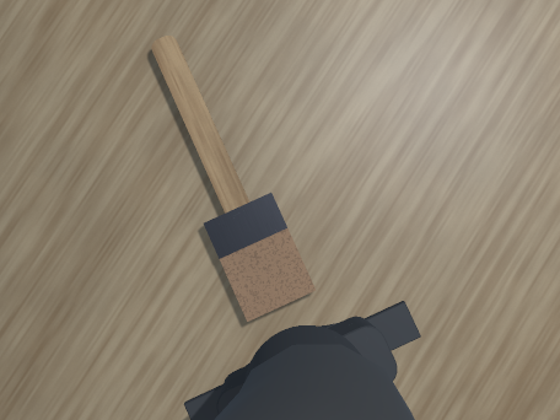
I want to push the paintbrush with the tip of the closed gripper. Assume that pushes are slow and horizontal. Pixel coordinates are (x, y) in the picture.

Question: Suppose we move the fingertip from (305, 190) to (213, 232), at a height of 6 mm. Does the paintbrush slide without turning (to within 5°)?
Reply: No

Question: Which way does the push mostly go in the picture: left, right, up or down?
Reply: left
